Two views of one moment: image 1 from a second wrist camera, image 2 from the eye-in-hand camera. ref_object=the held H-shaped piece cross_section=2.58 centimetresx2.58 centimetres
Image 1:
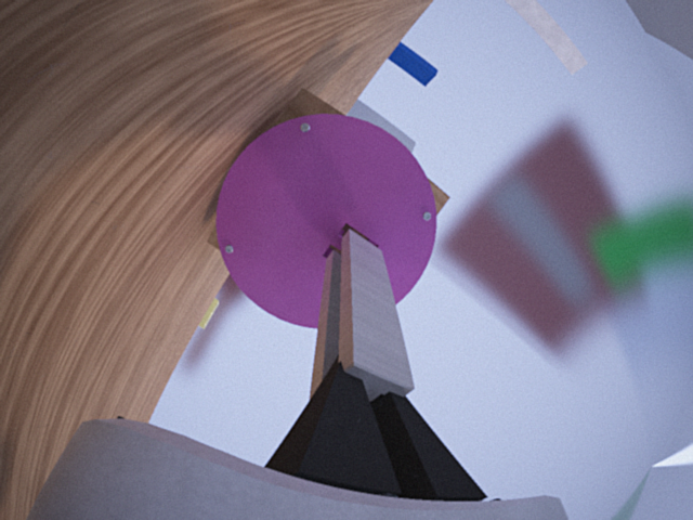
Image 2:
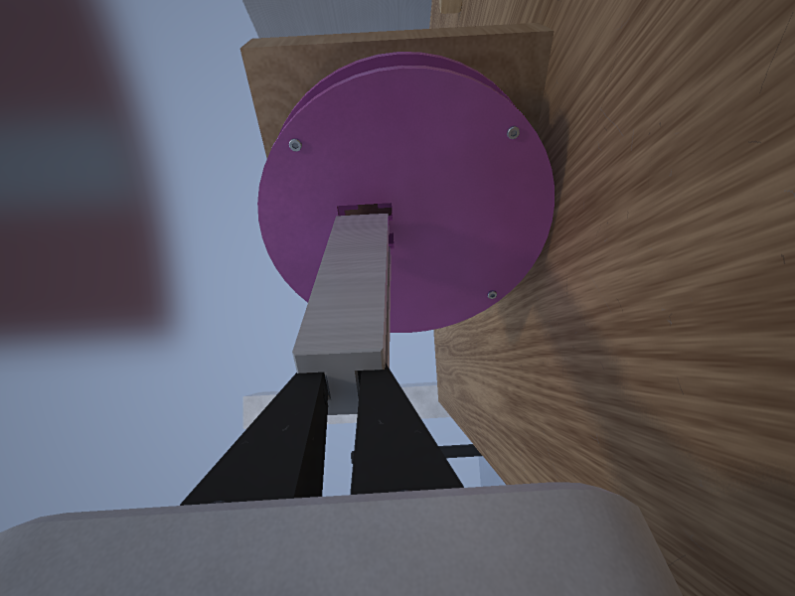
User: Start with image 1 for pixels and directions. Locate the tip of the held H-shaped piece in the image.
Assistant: x=353, y=254

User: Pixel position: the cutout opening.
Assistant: x=350, y=250

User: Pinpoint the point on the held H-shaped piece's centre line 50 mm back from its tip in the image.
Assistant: x=356, y=298

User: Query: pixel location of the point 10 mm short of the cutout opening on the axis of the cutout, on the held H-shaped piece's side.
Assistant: x=352, y=255

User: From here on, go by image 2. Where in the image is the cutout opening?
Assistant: x=366, y=228

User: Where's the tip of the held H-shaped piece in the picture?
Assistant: x=364, y=238

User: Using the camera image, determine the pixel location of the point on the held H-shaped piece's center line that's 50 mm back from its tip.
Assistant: x=357, y=286

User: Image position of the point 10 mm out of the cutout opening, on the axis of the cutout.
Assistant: x=366, y=238

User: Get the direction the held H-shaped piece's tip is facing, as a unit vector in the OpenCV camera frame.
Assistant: [-0.01, -0.52, 0.85]

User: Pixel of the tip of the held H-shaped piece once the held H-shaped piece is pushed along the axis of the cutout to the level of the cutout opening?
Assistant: x=364, y=229

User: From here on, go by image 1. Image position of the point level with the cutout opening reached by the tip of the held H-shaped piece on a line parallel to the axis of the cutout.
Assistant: x=352, y=250

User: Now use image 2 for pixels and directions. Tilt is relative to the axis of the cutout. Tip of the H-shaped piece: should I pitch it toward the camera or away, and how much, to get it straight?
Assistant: Toward, 8°

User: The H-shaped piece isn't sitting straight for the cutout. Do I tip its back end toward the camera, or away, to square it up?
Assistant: Away

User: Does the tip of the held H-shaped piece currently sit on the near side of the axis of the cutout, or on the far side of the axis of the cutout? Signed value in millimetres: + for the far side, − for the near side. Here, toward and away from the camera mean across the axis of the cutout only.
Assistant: 1.0

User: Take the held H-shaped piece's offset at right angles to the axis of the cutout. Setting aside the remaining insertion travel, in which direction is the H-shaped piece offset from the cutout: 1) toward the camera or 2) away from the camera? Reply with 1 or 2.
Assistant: 2

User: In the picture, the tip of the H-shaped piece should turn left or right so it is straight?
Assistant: left

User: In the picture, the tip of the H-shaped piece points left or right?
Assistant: right

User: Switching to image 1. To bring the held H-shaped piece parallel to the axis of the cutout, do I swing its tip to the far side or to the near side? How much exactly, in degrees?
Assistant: Far side, 7 deg
